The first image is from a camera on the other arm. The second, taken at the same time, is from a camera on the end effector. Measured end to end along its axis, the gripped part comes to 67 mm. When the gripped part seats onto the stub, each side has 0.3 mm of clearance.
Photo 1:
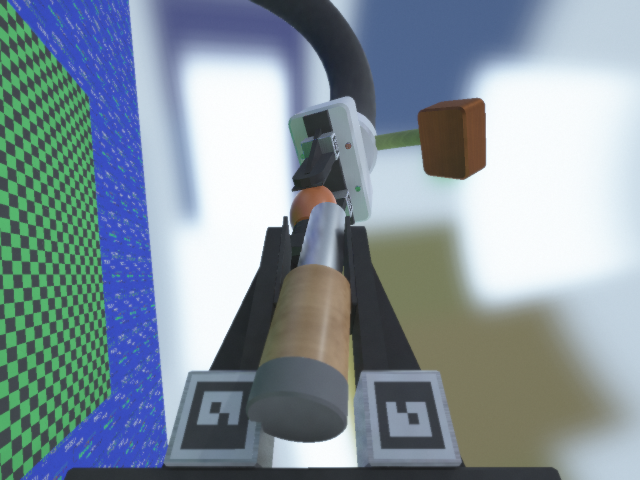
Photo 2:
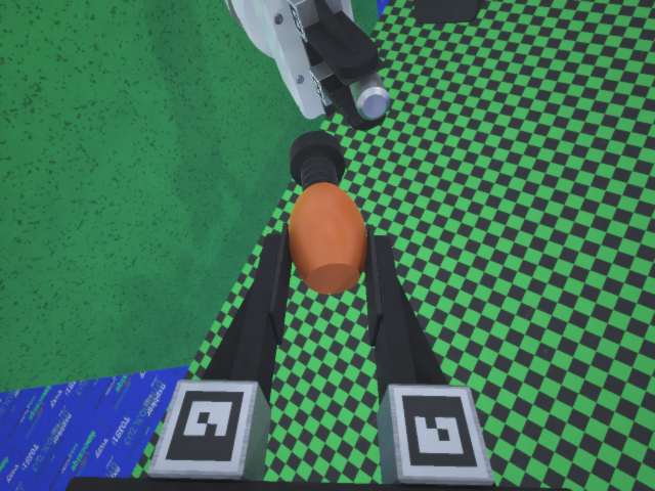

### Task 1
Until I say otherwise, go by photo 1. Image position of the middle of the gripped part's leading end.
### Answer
(300, 267)

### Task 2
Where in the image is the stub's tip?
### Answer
(328, 215)

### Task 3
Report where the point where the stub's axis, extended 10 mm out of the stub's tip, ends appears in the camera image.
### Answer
(330, 202)

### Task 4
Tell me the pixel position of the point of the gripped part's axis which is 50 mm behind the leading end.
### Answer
(314, 211)

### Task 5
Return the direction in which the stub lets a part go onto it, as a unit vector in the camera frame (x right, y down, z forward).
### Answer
[-0.10, 0.59, -0.80]

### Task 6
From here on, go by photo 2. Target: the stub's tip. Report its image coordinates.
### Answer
(374, 106)

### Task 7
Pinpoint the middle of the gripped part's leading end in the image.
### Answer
(316, 155)

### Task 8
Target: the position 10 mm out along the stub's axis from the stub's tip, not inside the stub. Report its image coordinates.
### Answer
(379, 118)

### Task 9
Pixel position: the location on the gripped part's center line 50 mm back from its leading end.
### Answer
(327, 238)

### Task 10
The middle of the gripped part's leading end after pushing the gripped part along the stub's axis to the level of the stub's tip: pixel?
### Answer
(315, 152)

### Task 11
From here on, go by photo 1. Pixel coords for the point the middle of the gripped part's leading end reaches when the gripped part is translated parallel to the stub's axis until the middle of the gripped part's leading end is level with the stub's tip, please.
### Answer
(299, 270)

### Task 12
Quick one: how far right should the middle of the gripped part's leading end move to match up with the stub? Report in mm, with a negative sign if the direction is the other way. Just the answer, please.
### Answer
7

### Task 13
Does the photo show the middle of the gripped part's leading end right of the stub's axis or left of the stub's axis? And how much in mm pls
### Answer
left, 7 mm

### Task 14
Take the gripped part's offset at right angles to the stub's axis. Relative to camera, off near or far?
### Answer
Far

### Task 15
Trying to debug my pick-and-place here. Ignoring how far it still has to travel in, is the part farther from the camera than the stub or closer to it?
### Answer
Farther

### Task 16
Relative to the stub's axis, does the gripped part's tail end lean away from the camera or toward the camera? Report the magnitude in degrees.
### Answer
0°

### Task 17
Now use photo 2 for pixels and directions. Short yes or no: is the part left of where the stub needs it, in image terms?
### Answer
Yes

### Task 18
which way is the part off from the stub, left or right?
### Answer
left
